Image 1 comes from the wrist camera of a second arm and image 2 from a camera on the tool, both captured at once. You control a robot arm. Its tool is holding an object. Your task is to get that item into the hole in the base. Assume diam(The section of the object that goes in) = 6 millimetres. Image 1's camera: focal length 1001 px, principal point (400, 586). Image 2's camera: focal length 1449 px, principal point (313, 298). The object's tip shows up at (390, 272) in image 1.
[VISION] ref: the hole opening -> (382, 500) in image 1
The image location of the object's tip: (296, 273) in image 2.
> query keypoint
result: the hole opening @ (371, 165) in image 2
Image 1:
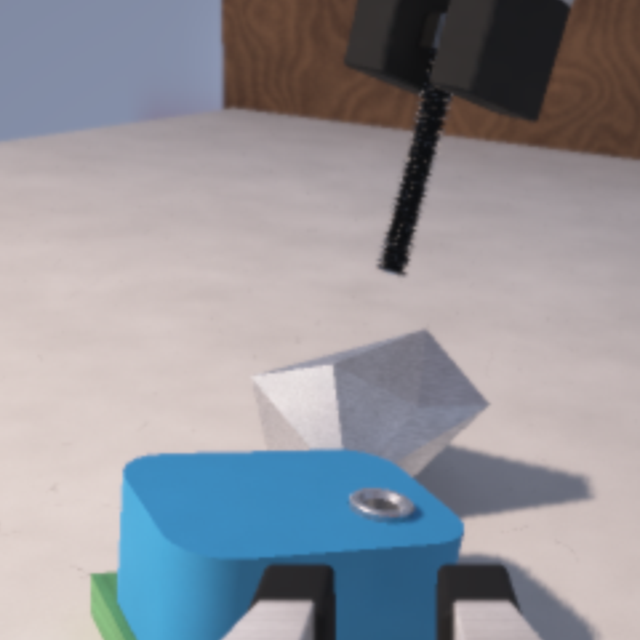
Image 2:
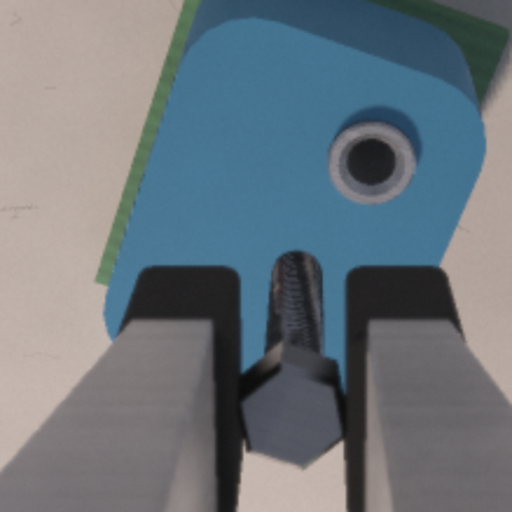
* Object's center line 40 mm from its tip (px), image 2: (292, 414)
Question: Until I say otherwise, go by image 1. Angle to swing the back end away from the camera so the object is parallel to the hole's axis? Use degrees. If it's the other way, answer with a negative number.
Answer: -5.7
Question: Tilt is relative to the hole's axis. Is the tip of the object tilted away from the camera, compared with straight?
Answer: No
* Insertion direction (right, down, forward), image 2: [0.01, -0.46, 0.89]
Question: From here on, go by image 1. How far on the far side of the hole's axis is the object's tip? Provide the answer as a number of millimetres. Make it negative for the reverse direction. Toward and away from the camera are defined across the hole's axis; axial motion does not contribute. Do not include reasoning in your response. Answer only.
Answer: 8.4
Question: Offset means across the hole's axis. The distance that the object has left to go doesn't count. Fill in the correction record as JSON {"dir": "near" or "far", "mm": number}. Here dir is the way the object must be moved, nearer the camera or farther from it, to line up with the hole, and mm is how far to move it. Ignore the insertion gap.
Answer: {"dir": "near", "mm": 8.4}
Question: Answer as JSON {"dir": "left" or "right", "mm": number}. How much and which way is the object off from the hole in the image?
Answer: {"dir": "left", "mm": 5.7}
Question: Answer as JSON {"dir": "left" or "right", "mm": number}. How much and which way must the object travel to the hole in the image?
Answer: {"dir": "right", "mm": 5.7}
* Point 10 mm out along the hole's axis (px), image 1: (391, 451)
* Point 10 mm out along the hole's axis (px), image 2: (373, 193)
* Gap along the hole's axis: 40.3 mm
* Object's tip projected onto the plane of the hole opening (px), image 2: (302, 146)
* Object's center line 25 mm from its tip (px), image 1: (429, 124)
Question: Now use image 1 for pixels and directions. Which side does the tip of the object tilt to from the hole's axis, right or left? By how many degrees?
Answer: Left, 5.4°
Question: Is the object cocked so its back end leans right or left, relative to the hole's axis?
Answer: Right
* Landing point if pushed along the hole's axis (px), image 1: (356, 479)
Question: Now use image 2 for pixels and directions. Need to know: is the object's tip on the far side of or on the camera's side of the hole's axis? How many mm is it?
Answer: Camera's side, 3.0 mm
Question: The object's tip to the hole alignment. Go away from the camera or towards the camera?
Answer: Away
